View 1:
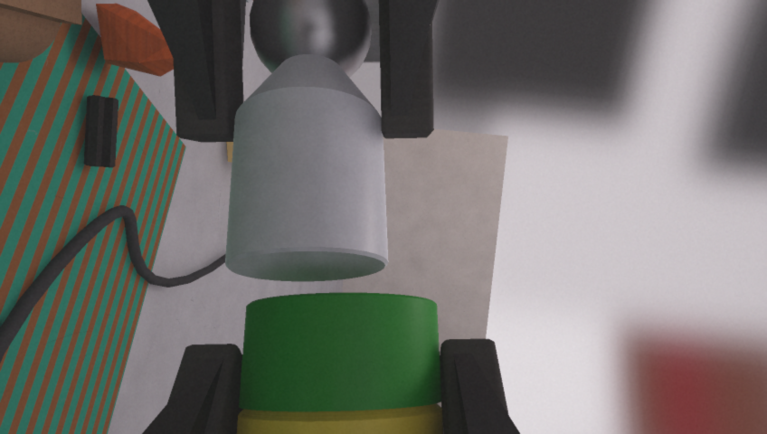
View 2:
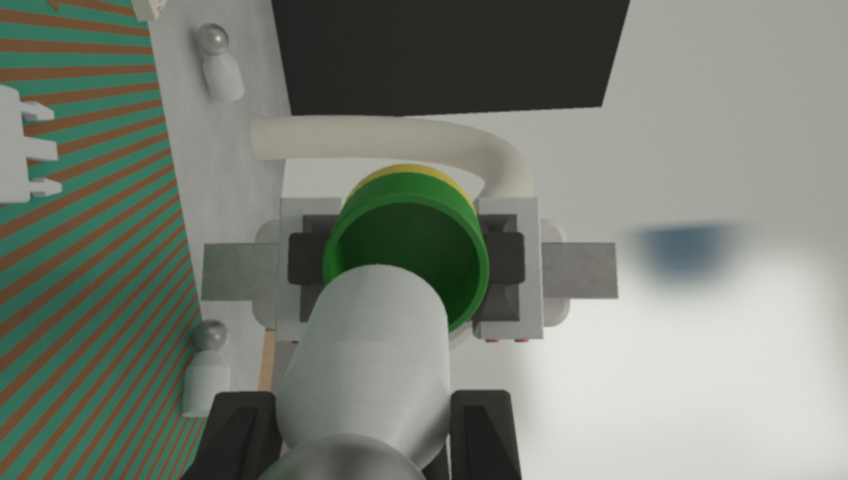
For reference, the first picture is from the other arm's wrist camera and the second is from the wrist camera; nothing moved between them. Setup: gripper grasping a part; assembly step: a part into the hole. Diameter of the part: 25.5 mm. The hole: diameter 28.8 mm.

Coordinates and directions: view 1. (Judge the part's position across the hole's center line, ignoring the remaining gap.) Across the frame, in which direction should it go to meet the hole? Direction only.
right
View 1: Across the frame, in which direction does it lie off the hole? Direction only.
left
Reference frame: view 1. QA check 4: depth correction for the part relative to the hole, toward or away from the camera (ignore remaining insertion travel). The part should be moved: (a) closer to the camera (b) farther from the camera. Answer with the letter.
b
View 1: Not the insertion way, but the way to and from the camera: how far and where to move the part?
7.7 mm farther from the camera
